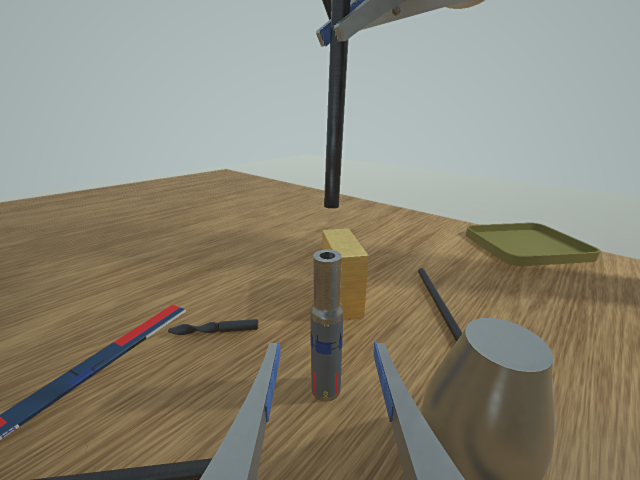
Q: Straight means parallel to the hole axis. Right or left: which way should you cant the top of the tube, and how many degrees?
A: Left, 2 degrees

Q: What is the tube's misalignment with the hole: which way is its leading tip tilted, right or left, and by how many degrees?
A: Left, 2 degrees

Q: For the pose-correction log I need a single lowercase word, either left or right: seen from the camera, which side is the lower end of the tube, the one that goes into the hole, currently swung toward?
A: left

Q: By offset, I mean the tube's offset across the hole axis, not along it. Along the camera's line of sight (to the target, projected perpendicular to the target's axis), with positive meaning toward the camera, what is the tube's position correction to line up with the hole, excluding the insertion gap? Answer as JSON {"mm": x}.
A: {"mm": 4.2}

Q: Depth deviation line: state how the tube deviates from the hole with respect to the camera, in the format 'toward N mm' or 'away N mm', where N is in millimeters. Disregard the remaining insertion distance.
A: away 4.2 mm

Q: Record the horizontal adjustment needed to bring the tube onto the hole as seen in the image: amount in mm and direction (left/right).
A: 1.8 mm left

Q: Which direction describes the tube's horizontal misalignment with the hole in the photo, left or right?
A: Right
